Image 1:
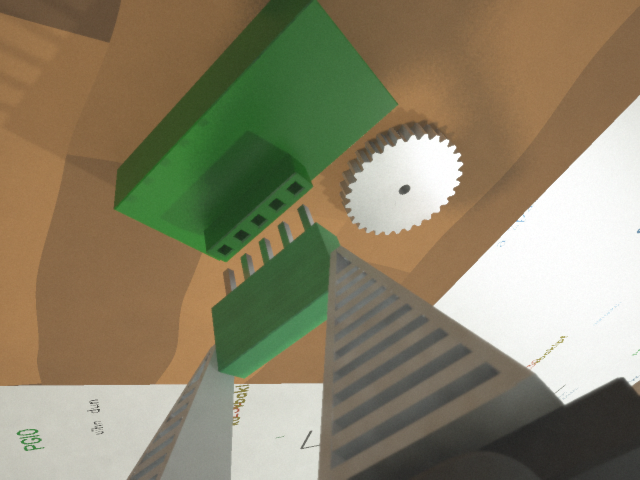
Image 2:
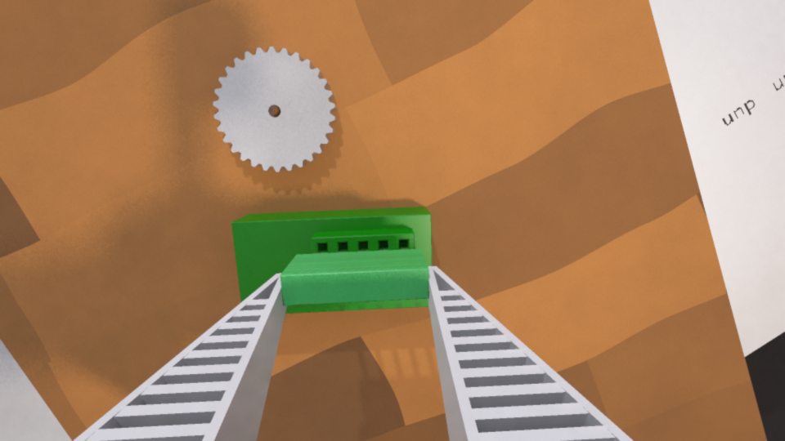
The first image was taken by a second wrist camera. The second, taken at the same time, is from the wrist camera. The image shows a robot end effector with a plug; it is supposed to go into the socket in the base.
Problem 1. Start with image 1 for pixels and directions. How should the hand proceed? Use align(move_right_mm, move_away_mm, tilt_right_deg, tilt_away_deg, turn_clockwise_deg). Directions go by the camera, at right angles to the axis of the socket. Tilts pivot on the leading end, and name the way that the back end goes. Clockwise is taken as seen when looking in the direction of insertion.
align(0.0, 0.4, 0, 0, 0)
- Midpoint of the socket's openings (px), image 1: [258, 221]
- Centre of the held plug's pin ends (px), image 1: [264, 241]
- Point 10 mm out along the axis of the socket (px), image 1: [264, 243]
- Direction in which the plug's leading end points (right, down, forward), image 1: [-0.26, -0.69, 0.67]
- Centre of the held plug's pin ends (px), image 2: [361, 253]
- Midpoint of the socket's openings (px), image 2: [363, 246]
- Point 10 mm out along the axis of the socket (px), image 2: [362, 253]
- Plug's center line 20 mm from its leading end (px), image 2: [358, 271]
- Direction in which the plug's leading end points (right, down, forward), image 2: [-0.04, -0.19, 0.98]
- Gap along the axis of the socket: 9.6 mm
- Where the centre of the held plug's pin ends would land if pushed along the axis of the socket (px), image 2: [362, 247]
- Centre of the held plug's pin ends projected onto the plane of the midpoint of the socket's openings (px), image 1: [258, 220]

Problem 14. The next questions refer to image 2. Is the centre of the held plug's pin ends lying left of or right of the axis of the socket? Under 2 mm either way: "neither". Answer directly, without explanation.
neither

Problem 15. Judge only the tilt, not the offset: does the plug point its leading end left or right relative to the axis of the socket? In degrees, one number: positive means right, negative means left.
0
